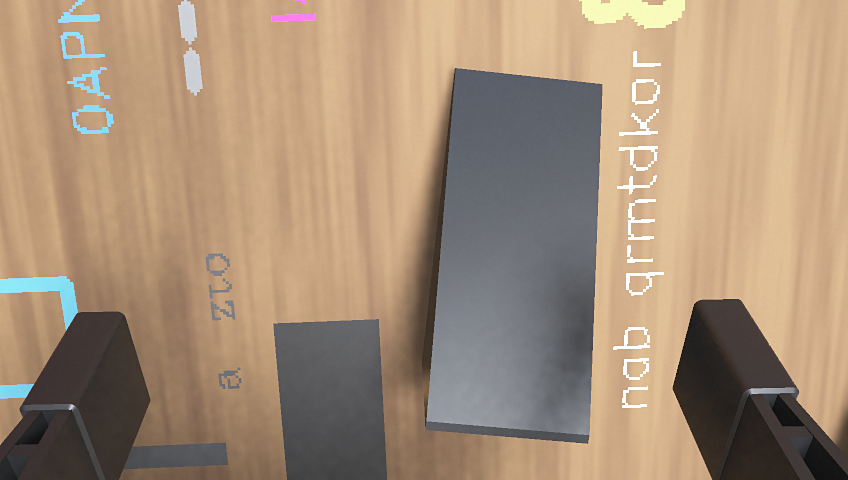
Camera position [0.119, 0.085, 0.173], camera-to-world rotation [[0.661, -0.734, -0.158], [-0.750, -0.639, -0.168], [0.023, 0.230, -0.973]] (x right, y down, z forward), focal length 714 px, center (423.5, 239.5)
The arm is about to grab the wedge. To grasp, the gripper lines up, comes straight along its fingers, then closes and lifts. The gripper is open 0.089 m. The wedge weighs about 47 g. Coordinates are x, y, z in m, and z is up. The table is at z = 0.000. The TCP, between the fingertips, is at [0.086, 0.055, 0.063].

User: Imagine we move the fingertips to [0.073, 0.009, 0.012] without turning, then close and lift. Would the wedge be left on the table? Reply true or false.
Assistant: true

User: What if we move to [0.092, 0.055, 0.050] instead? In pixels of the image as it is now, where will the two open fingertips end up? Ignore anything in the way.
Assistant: [187, 304] and [681, 294]

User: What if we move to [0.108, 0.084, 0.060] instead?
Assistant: [76, 135] and [647, 126]
